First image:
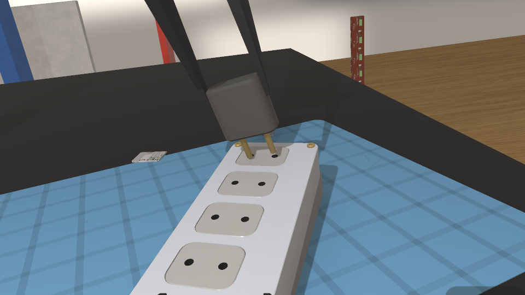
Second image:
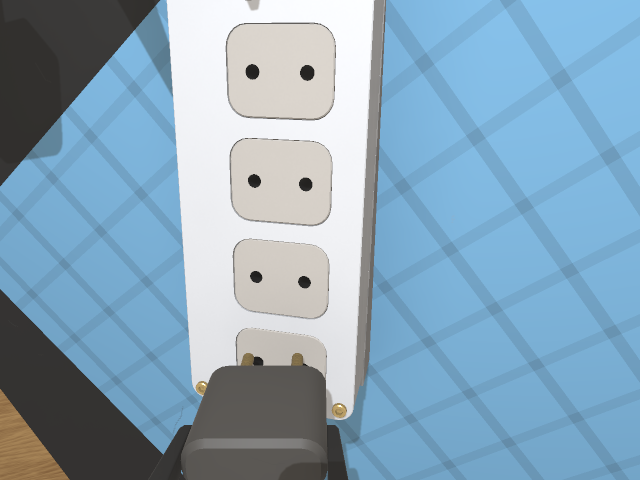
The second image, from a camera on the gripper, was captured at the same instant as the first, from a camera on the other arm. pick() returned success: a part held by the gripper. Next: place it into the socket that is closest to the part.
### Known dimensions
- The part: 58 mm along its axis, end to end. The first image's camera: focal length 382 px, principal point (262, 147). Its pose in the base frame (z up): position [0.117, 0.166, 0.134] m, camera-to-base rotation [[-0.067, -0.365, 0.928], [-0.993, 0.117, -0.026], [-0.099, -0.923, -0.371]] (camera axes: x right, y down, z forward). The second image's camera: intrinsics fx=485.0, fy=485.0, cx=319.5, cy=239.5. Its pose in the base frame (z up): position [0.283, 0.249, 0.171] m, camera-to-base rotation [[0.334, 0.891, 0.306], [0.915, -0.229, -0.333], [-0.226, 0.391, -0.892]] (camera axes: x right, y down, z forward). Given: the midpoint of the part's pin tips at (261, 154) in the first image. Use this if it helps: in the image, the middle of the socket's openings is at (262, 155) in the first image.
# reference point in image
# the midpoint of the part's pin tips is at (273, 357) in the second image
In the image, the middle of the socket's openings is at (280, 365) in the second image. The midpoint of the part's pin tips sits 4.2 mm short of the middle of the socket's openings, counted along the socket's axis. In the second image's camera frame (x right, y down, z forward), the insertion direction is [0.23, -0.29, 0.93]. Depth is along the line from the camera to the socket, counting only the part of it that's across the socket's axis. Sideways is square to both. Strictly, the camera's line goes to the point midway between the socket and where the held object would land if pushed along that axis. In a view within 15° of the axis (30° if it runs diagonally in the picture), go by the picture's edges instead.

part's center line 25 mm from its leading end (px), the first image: (249, 125)
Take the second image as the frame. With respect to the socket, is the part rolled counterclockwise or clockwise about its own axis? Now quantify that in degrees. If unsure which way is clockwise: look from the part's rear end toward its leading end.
counterclockwise, 1.3 degrees
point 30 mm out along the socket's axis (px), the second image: (253, 411)
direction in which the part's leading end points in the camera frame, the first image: [0.34, 0.86, 0.39]
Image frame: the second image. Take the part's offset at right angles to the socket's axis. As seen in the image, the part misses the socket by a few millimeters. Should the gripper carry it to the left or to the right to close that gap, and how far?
To the right, 4 mm
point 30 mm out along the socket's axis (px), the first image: (257, 119)
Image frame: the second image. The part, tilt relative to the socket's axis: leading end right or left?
left
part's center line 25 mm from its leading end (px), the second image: (266, 396)
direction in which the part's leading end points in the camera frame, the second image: [0.00, -0.30, 0.95]
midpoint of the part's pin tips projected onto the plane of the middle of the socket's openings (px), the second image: (276, 351)
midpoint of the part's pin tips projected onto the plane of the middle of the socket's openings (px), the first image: (262, 159)
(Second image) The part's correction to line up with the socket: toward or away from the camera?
Away
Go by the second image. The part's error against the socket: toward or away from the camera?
Toward
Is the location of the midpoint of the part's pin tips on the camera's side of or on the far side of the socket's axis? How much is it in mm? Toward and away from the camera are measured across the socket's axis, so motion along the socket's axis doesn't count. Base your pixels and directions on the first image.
camera's side, 6 mm
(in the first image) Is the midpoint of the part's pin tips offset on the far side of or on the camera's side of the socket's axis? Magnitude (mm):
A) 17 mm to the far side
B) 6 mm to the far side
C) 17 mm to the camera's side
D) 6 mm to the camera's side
D
